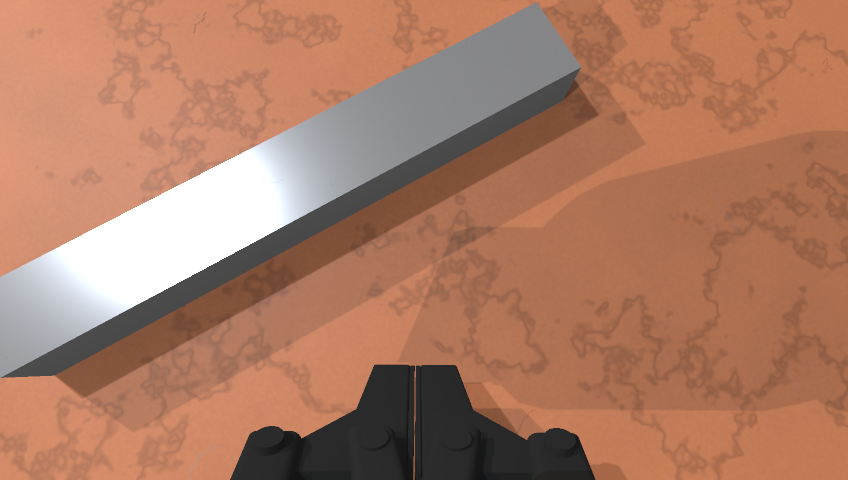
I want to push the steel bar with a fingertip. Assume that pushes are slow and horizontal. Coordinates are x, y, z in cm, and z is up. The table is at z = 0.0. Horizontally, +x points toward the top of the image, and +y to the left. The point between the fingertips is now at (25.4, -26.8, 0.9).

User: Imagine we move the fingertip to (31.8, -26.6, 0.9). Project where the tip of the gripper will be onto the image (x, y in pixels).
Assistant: (404, 79)

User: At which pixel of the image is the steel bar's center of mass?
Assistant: (298, 186)

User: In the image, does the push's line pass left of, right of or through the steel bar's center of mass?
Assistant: Right of it

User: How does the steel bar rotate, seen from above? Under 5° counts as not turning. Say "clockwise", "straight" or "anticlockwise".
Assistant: anticlockwise

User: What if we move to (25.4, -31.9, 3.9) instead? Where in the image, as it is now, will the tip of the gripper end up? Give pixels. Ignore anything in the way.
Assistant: (784, 399)
